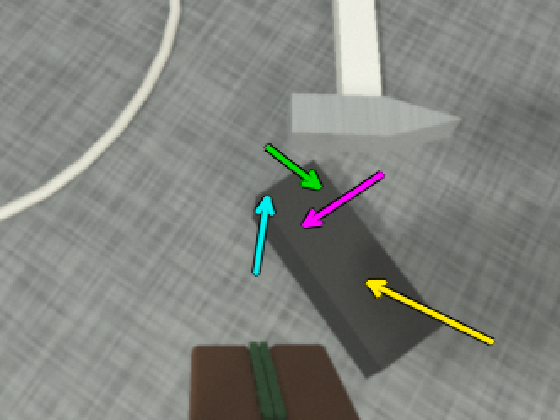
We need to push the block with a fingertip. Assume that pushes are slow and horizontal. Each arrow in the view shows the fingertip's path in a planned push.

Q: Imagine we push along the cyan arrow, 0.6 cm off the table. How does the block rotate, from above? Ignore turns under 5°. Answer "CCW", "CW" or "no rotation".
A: CW
